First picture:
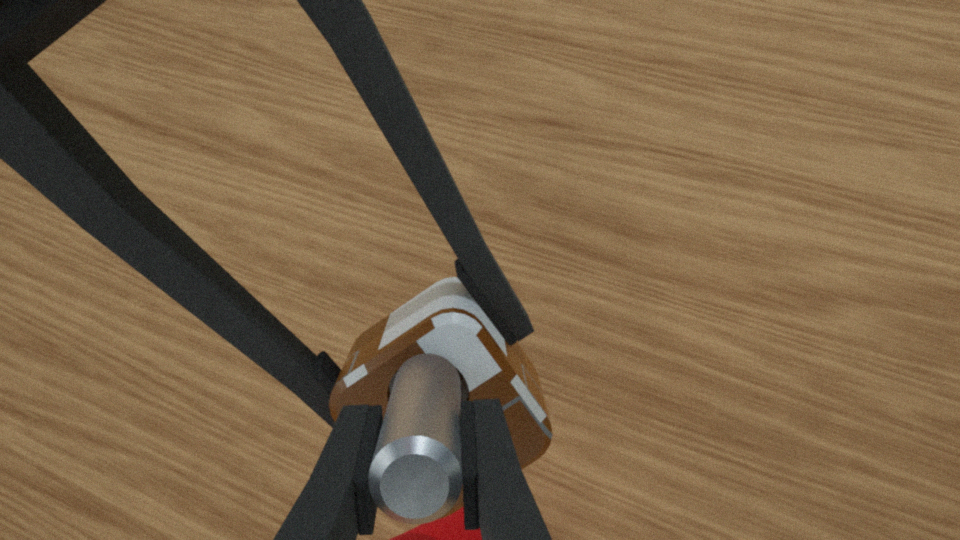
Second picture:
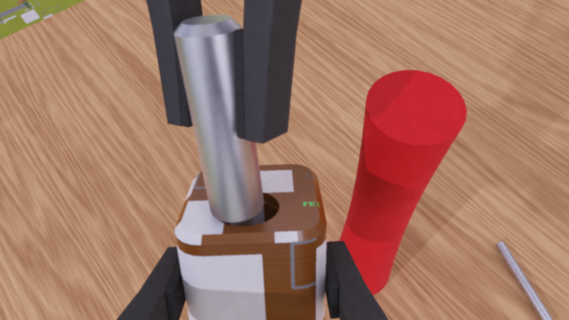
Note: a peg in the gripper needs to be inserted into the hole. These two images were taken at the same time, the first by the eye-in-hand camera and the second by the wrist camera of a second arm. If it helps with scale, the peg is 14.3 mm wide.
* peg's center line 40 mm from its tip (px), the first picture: [418, 458]
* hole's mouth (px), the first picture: [428, 396]
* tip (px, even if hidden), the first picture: [427, 382]
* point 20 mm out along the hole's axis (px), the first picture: [423, 438]
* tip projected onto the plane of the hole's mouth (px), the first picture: [428, 381]
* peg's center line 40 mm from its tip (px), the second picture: [214, 65]
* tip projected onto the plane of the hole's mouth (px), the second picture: [238, 213]
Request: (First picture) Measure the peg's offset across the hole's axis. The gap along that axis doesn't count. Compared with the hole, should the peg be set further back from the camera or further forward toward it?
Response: Further back
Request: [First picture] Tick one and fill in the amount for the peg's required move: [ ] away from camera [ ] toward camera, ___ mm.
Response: Away from camera, 3.5 mm
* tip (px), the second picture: [238, 211]
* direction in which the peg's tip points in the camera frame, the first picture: [-0.03, -0.16, 0.99]
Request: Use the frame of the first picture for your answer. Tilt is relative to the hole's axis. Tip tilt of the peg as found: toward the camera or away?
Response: As found, the tip is tilted 5° away from the camera.
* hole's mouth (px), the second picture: [246, 207]
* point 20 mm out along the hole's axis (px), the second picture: [241, 140]
